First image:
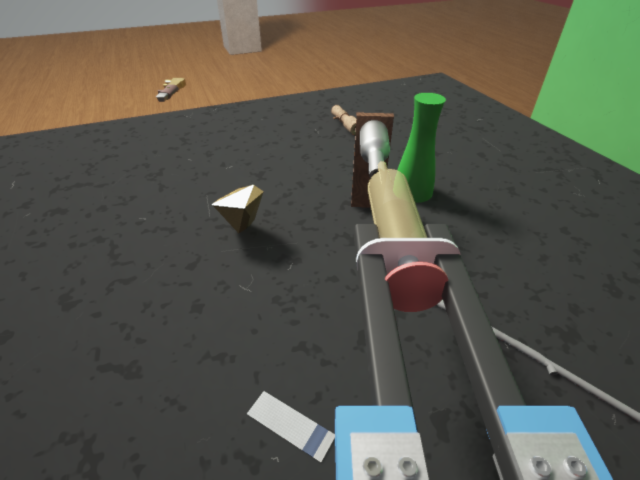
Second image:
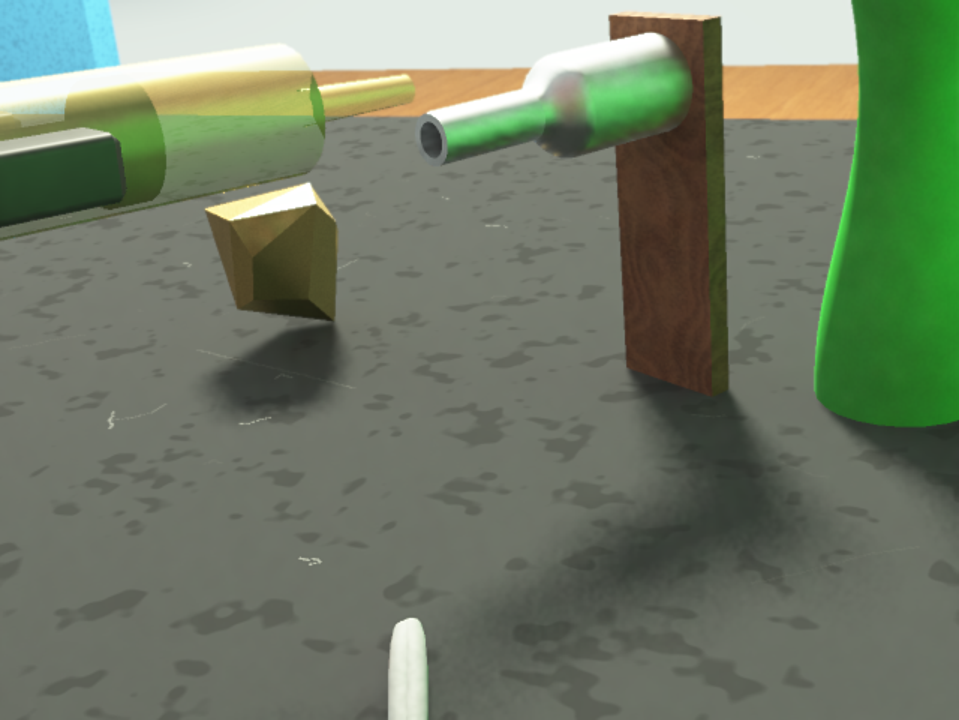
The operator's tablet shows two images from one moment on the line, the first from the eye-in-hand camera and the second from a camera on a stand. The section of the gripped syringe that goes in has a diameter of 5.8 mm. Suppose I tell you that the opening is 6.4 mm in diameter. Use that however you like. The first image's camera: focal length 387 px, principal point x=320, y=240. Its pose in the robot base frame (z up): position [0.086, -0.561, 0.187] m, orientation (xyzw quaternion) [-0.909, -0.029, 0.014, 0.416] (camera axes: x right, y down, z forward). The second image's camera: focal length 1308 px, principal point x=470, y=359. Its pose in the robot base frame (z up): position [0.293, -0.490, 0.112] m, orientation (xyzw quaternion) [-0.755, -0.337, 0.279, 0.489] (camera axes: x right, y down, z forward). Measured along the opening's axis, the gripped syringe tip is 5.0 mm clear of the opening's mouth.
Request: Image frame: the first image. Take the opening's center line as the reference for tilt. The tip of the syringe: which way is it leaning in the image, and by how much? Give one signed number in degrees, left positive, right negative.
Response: 4.2°
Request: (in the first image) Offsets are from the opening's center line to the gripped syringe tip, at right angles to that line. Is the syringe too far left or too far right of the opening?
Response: right
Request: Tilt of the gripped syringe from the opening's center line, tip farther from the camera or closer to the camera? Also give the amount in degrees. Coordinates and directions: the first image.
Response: 2.0° farther
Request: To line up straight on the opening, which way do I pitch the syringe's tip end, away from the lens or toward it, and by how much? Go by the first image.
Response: Toward the lens, 2.0°
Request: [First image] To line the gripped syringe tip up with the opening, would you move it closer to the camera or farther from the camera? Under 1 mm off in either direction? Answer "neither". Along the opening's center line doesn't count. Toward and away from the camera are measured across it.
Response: Farther
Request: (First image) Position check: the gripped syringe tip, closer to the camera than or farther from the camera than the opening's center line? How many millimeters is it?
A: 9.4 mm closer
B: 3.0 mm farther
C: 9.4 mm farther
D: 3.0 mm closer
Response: A
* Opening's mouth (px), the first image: x=377, y=175
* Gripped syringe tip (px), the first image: x=381, y=165
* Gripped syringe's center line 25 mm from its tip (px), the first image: x=387, y=187
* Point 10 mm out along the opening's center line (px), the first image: x=378, y=184
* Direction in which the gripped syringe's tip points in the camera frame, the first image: [0.00, -0.62, 0.79]
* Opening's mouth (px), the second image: x=431, y=140
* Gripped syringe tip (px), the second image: x=406, y=89
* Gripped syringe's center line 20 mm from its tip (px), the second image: x=309, y=107
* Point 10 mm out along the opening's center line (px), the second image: x=384, y=151
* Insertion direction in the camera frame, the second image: [0.78, -0.29, 0.55]
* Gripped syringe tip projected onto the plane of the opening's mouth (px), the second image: x=429, y=84
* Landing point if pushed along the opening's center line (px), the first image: x=381, y=160
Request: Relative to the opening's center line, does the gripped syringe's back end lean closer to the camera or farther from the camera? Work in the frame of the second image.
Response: Closer
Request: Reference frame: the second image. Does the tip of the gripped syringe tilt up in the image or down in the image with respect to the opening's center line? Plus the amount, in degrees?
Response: 1.8° down
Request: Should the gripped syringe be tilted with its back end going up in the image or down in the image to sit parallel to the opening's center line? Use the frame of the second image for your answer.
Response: Down
